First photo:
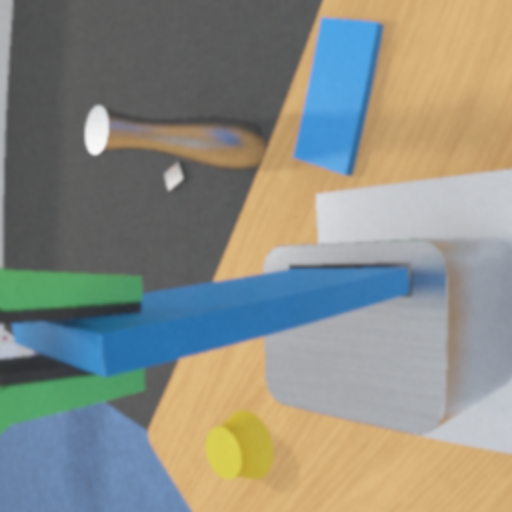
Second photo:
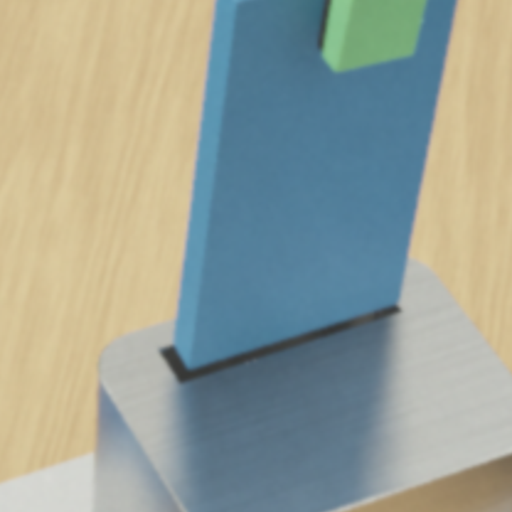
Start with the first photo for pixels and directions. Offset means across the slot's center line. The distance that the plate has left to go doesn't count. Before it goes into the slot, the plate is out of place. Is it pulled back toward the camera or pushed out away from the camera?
Pulled back
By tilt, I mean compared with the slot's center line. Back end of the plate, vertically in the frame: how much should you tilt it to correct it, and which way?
4°, up
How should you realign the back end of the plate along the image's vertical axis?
Tilt it up
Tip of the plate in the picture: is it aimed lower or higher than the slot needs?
higher
